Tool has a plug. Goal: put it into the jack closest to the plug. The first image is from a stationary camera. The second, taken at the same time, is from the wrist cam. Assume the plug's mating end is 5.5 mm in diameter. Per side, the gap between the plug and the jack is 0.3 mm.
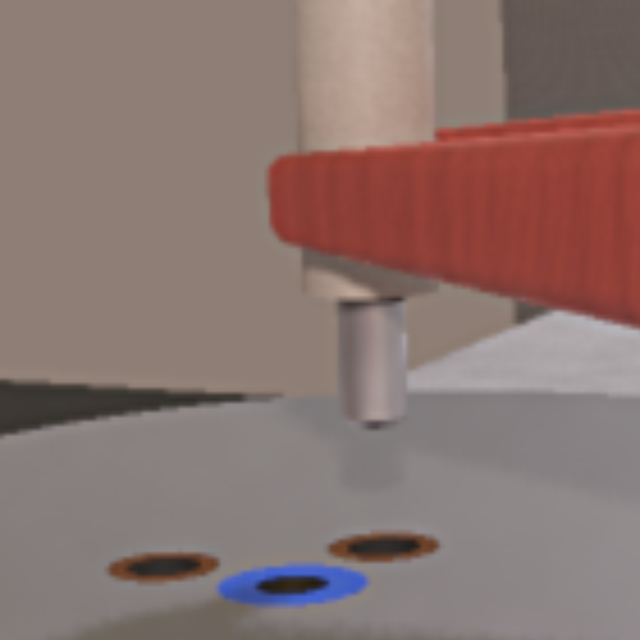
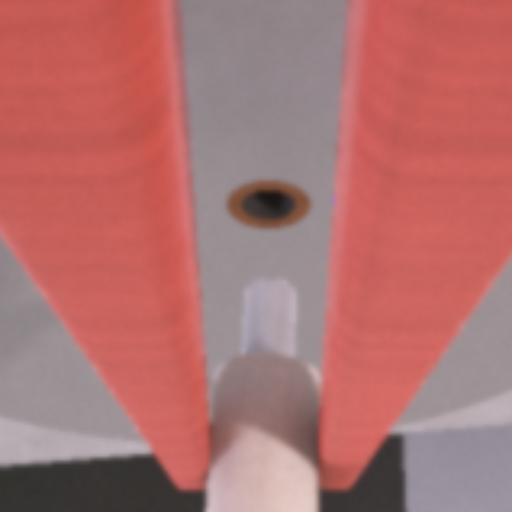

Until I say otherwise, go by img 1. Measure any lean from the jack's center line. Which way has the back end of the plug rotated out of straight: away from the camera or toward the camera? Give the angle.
Away from the camera, 2°

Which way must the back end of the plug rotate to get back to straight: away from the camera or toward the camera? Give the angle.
Toward the camera, 2°

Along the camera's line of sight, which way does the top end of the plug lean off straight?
Away from the camera
